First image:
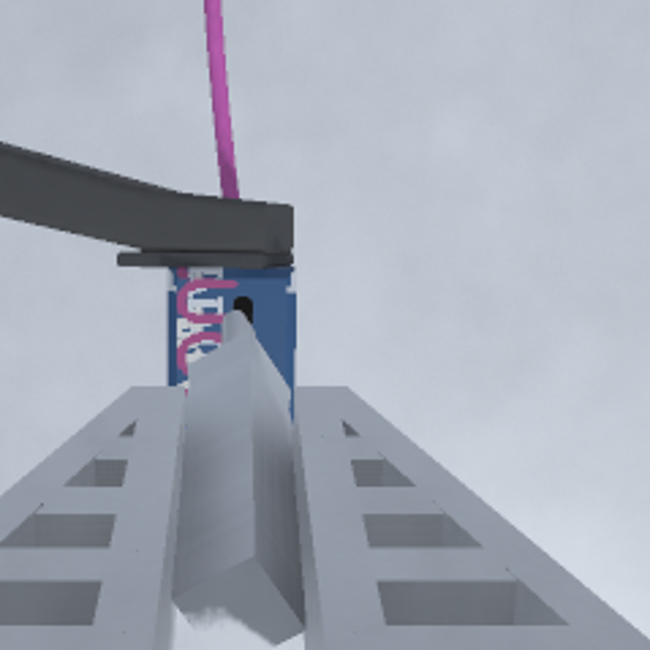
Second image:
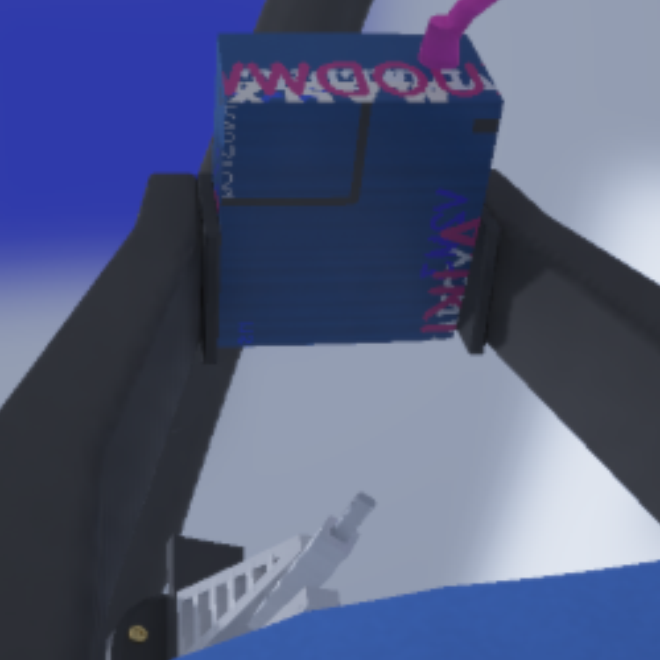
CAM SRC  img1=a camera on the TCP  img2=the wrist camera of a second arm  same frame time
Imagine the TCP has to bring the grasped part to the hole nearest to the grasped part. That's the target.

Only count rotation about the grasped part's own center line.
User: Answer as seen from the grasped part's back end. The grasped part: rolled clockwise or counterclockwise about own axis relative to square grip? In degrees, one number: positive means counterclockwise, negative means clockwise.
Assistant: 31

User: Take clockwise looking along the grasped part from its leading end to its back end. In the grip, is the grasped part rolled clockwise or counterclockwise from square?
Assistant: clockwise
